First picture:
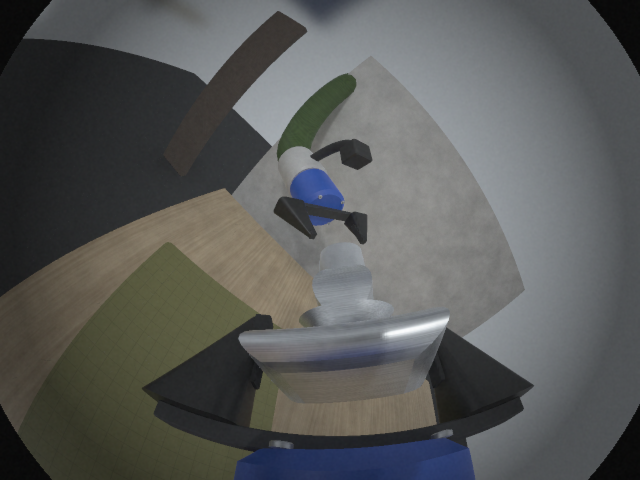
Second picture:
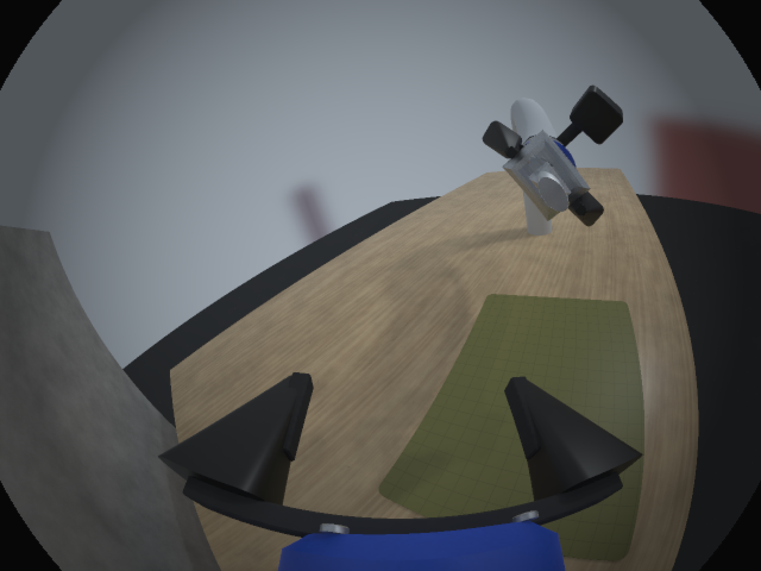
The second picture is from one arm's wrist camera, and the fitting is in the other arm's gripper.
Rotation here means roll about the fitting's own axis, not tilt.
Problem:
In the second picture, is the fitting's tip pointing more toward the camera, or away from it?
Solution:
toward

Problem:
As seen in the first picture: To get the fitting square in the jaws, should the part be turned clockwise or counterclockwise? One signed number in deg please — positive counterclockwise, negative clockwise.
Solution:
-13

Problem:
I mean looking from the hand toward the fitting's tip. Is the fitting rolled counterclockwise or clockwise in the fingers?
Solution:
counterclockwise

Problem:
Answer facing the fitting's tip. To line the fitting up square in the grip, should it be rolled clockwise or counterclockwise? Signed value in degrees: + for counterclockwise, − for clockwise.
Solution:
13

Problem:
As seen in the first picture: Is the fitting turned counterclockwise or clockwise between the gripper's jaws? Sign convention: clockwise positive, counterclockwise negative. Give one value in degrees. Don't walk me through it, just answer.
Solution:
-13

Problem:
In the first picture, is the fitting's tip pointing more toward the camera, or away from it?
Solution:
away
